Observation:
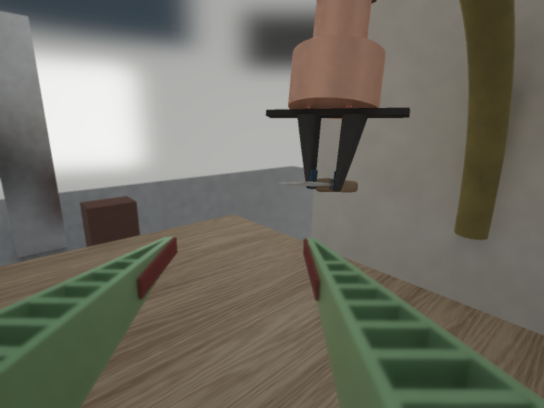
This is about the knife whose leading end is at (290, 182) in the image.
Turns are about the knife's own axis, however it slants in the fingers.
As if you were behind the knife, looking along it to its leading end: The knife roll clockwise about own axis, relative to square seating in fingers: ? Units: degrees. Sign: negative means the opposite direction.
7
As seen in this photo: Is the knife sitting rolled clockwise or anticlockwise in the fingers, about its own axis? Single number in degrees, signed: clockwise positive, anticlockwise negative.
-7
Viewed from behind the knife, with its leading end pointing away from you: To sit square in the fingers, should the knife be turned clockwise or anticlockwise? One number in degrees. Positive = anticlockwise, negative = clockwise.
7
